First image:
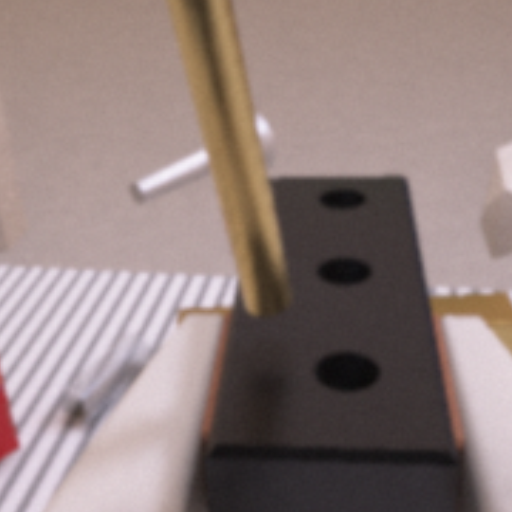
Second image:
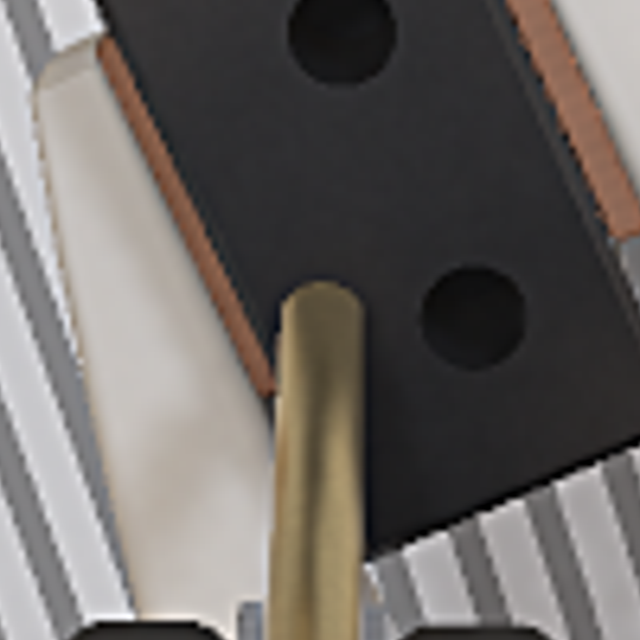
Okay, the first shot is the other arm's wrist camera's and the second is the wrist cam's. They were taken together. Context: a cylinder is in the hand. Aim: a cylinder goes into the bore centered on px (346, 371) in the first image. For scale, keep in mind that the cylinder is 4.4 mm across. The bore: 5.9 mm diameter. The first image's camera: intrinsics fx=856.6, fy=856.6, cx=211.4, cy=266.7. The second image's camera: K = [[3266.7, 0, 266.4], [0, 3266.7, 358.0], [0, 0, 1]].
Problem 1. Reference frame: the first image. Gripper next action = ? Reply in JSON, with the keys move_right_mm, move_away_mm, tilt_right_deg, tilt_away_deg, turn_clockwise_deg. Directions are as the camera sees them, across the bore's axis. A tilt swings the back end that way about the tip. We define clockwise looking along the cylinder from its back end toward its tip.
{"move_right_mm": 6.9, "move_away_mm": -4.6, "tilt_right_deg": 7, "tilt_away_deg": 14, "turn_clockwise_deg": 0}

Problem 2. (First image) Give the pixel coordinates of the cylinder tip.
(268, 298)

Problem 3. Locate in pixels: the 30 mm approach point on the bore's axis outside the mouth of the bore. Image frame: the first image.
(351, 35)

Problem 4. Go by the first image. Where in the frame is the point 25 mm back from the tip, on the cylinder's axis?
(213, 62)

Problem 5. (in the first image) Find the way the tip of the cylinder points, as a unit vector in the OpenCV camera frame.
[0.20, 0.71, 0.68]

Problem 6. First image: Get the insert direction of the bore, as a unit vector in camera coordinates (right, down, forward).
[0.07, 0.86, 0.50]

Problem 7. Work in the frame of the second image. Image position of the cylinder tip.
(321, 318)

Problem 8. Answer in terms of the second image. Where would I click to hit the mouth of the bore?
(473, 318)

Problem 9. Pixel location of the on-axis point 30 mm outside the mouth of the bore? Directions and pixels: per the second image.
(493, 467)

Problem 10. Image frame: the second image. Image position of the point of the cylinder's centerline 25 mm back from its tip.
(315, 575)

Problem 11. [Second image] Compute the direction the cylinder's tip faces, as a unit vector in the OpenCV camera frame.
[0.03, -0.49, 0.87]

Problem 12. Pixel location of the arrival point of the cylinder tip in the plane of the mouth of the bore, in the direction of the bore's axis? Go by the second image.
(323, 298)

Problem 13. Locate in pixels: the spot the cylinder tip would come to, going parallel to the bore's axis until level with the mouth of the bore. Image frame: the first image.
(270, 341)
